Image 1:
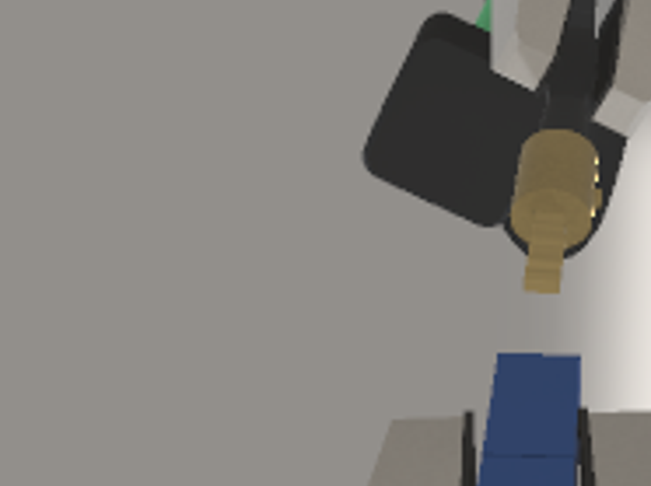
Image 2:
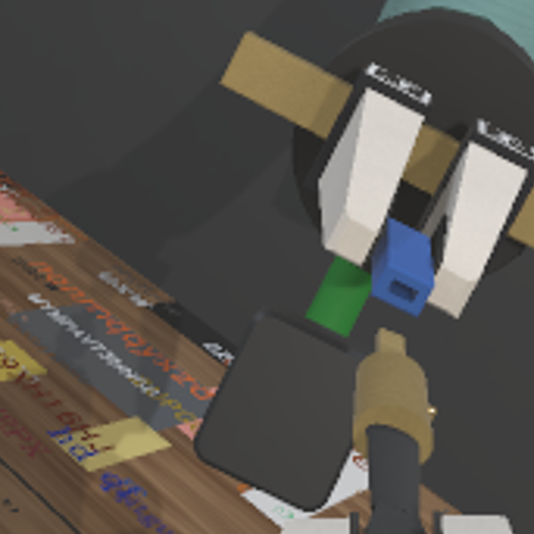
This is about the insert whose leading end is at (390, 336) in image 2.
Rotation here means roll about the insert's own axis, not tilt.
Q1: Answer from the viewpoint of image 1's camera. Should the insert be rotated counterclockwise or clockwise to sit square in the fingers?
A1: clockwise
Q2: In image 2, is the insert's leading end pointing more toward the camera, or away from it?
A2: away
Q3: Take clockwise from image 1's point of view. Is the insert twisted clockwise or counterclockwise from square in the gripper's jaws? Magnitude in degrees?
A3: 24.4° counterclockwise
